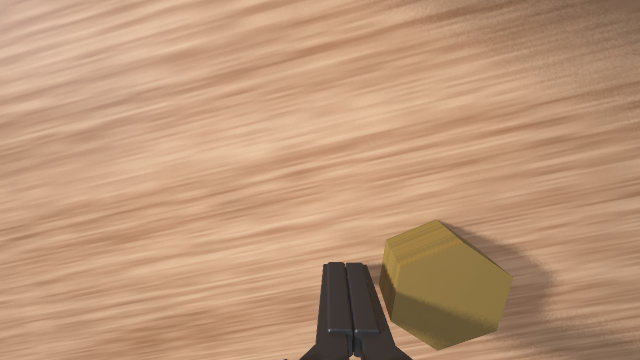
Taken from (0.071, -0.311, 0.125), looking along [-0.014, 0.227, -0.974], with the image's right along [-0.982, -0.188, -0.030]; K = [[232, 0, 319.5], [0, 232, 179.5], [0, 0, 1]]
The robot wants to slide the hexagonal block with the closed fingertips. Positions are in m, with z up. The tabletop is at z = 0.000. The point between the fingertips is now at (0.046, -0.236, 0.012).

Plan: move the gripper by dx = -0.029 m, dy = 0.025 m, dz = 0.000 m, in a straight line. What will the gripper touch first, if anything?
The hexagonal block

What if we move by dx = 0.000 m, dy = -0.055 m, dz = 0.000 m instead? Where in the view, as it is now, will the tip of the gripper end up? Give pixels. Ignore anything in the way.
(368, 175)
